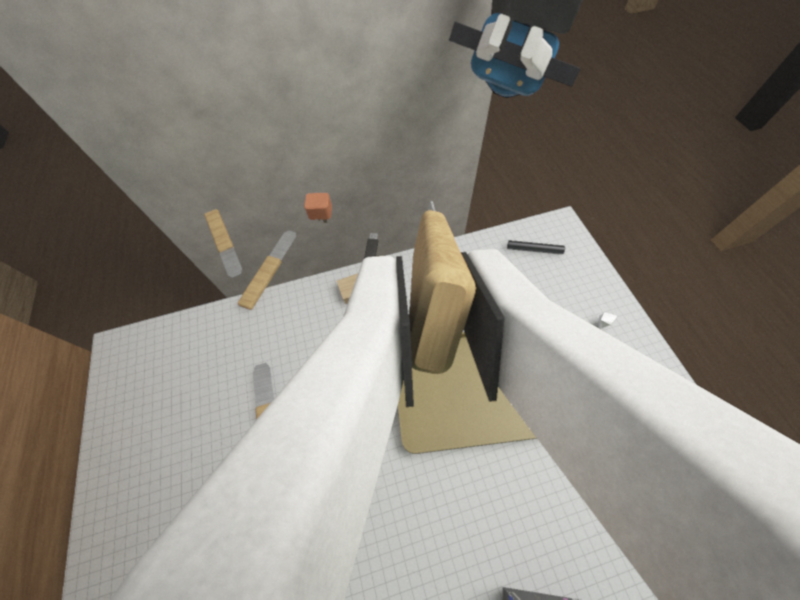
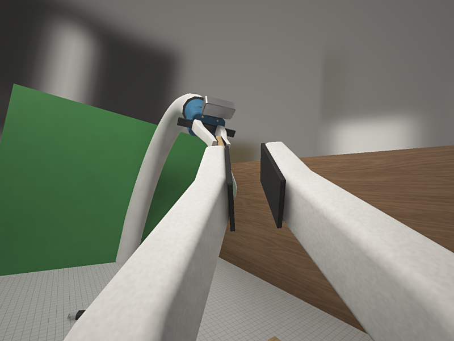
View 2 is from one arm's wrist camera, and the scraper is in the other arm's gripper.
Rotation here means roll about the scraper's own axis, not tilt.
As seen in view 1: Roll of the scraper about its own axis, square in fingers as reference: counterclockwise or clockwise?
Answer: Clockwise

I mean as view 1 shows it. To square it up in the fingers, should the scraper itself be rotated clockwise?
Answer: No

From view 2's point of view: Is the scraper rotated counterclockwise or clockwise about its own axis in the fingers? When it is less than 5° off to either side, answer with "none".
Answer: Counterclockwise

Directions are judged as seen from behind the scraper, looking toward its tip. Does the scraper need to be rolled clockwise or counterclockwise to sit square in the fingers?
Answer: Counterclockwise
